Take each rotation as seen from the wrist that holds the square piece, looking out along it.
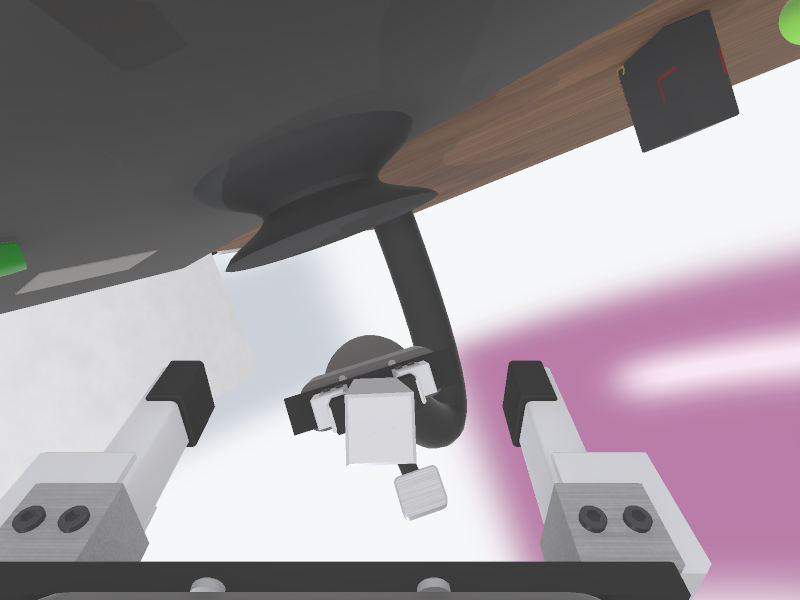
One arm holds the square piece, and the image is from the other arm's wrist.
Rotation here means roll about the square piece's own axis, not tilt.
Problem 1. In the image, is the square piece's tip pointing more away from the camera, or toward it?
toward
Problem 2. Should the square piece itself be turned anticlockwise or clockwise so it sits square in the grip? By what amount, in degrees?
clockwise, 15 deg
